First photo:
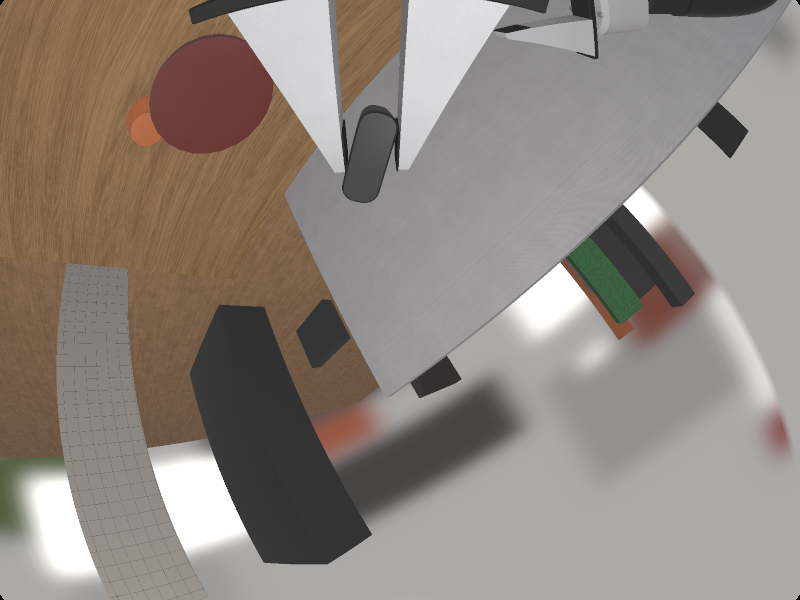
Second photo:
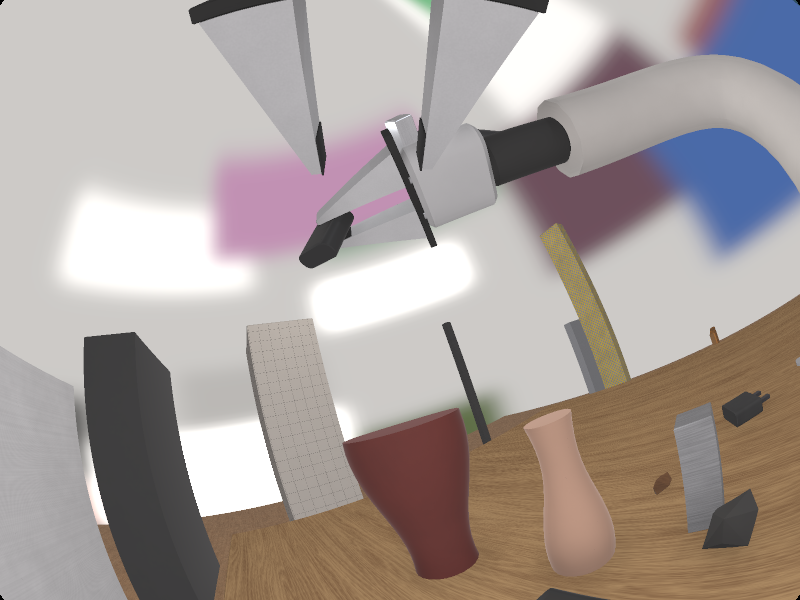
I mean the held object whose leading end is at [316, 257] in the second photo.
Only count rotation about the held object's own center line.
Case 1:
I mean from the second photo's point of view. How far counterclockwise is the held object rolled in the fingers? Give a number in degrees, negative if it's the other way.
+17
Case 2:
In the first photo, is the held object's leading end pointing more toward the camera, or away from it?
Away
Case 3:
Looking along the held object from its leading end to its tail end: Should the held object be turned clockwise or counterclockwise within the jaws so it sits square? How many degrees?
17 degrees clockwise
